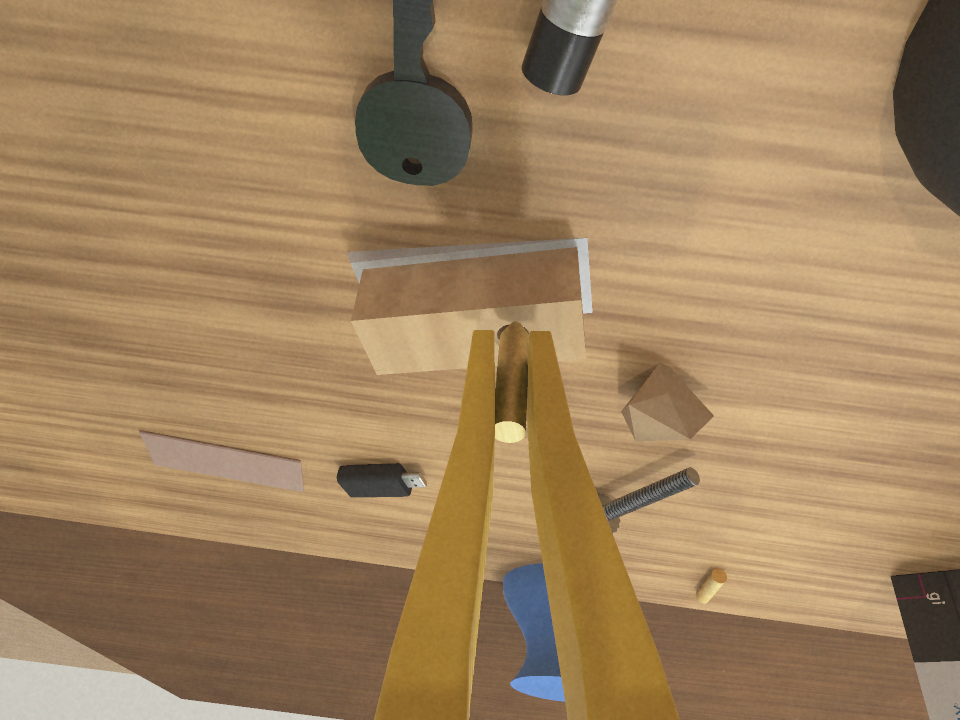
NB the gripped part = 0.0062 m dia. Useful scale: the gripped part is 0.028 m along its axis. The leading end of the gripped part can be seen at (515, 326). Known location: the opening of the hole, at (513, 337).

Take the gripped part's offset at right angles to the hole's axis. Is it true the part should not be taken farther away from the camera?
No
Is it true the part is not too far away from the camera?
Yes
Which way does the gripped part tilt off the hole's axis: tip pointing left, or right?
Right
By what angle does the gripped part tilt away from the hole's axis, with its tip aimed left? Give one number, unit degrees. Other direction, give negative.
-2
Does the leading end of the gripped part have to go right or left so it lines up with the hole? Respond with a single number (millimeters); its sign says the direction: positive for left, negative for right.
+1
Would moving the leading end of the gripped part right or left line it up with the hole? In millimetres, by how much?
1 mm left
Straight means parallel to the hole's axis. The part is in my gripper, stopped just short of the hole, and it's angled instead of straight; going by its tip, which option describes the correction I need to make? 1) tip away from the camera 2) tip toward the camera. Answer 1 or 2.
2
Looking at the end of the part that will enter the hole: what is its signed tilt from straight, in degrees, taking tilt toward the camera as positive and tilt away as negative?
-5°
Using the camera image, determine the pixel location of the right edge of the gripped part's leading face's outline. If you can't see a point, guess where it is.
(521, 326)
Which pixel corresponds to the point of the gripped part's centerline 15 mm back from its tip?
(512, 378)
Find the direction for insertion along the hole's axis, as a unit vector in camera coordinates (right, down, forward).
[0.05, -0.77, 0.63]
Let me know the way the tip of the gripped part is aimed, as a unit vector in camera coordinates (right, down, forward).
[0.08, -0.71, 0.70]
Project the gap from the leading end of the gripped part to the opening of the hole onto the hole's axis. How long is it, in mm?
2 mm
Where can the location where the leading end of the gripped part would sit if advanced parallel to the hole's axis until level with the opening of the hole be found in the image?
(515, 320)
